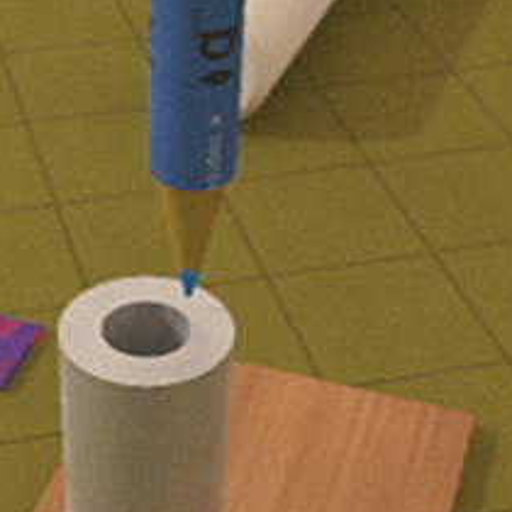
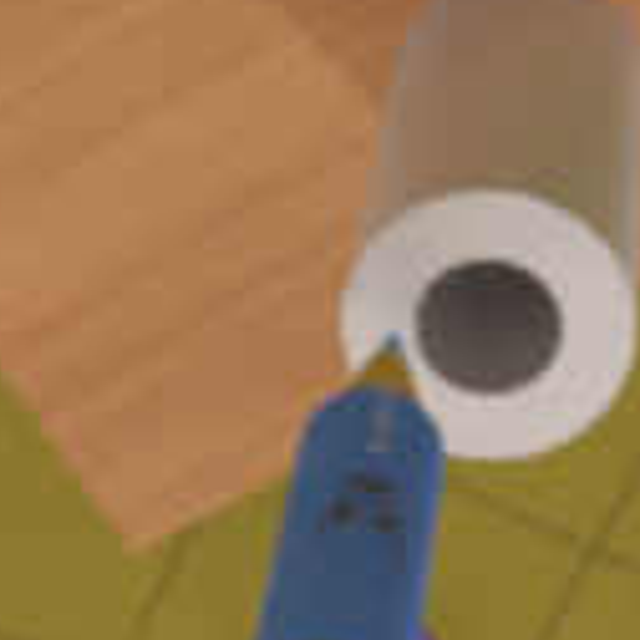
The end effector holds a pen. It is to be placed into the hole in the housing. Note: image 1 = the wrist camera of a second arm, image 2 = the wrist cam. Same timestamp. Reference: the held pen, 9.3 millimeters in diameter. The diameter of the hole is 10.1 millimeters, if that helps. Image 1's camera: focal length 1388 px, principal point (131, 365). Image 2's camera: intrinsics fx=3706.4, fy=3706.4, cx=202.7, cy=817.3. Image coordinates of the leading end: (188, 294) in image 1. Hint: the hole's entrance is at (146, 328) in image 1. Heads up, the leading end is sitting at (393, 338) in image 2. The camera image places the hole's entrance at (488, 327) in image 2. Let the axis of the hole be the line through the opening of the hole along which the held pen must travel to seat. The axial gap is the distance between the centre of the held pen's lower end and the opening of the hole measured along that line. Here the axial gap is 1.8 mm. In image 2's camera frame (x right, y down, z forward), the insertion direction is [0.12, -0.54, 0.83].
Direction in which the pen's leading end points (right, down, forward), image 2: [0.12, -0.54, 0.83]
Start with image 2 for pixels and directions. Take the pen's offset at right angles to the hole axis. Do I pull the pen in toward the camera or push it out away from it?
Pull it in toward the camera, 1.0 mm.
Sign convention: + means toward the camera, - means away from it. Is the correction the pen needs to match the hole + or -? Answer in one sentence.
The correction is +.
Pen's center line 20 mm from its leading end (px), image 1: (193, 139)
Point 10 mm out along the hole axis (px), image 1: (146, 255)
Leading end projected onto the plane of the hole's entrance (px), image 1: (187, 307)
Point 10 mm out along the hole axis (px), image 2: (479, 394)
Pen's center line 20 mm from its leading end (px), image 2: (367, 477)
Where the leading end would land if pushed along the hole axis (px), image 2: (395, 326)
